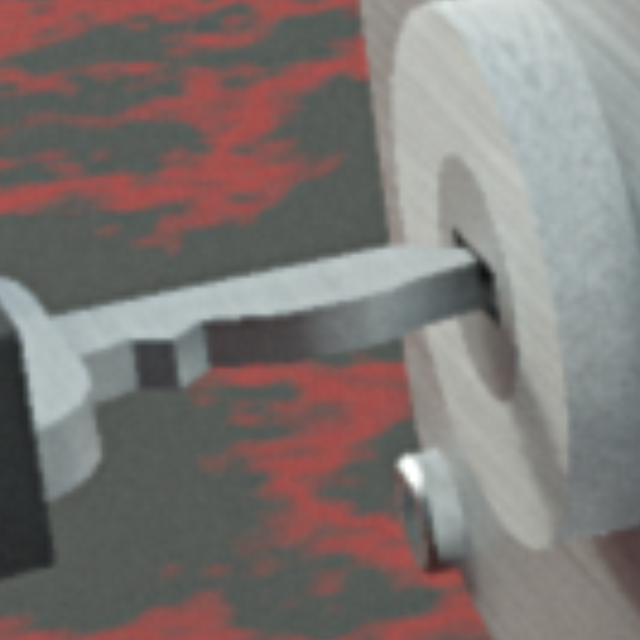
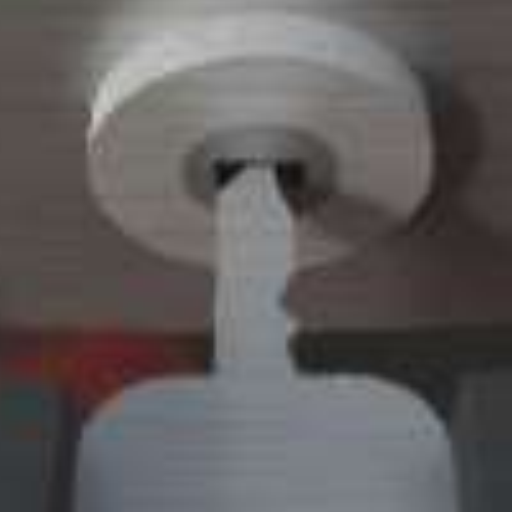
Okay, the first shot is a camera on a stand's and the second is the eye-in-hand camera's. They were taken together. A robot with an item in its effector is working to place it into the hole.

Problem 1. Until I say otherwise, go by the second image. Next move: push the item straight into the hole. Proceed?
Yes. It's lined up and straight, so push it straight in.
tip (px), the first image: [474, 278]
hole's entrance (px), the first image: [477, 278]
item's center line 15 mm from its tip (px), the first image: [167, 344]
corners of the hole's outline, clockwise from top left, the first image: [453, 225], [495, 271], [502, 331], [460, 284]
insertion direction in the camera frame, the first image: [0.89, -0.20, 0.41]
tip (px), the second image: [259, 175]
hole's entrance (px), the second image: [260, 173]
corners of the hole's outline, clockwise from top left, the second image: [215, 161], [306, 160], [305, 185], [216, 186]
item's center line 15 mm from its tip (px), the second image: [262, 331]
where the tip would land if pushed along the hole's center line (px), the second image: [259, 174]
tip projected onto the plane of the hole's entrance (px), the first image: [477, 278]
